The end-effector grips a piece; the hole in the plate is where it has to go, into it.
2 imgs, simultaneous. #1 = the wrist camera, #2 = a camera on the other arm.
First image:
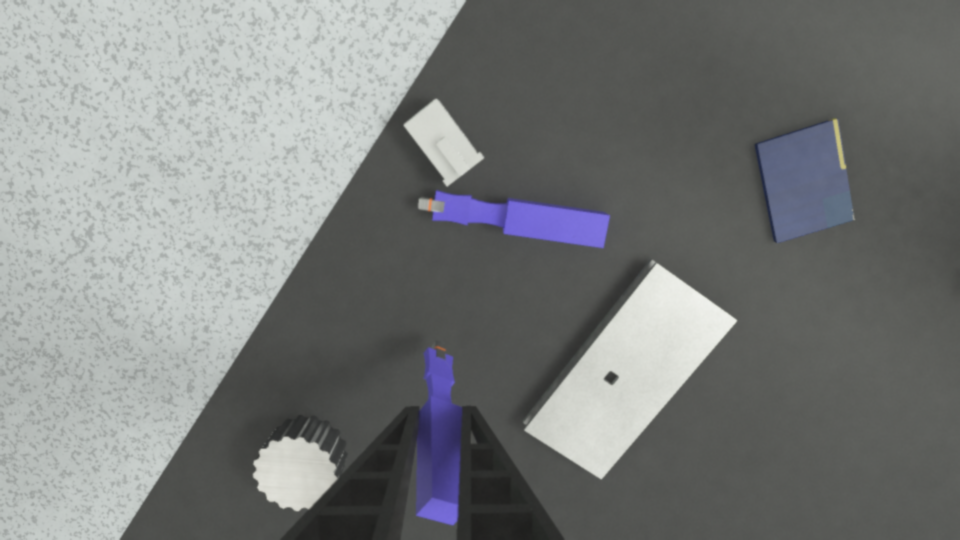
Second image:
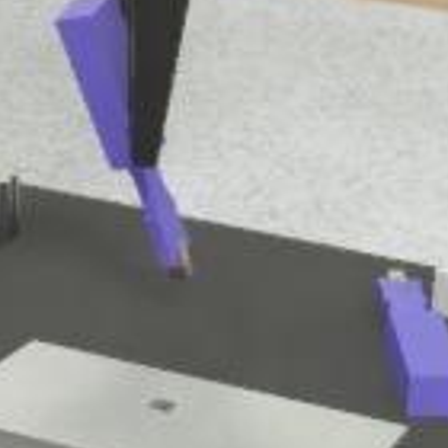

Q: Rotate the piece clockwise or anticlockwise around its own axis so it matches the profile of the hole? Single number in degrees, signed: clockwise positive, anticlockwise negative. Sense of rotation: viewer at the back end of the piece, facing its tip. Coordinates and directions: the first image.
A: 4
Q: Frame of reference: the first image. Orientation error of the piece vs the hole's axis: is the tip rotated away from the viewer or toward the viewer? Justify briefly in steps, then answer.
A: Tip at (438, 344)
50 mm back along its center line: (442, 483)
If it were straight, that would be at (420, 425)
The difference has a component of 68.4 px away from the viewer
At about 3.76 px/mm, that's 68.4 / 3.76 = 18.2 mm
Its back end leans asin(18.2 / 50) = 21° that way, so its tip points toward the viewer
Final answer: Toward
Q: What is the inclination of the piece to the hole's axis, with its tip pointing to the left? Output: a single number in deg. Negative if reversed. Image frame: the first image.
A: 1
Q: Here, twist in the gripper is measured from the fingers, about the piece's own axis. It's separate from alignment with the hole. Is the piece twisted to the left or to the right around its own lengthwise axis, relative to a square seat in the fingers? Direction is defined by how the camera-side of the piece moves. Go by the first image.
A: Right
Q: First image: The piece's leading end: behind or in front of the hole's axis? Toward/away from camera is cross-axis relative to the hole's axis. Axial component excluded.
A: In front
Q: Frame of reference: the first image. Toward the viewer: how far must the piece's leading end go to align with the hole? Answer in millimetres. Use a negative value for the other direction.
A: -21.6
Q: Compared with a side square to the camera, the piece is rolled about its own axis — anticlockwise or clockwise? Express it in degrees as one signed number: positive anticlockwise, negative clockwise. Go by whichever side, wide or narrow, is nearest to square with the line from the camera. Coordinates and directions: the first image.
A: -31
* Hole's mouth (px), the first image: (611, 378)
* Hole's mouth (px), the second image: (163, 404)
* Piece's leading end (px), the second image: (183, 275)
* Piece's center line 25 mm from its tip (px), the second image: (142, 164)
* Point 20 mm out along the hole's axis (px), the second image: (166, 290)
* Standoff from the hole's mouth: 0.9 mm
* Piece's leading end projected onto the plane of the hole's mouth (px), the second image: (183, 279)
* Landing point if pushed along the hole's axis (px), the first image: (438, 343)
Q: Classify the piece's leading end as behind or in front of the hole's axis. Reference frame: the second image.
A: Behind
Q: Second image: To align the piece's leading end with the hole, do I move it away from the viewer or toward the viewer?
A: Toward
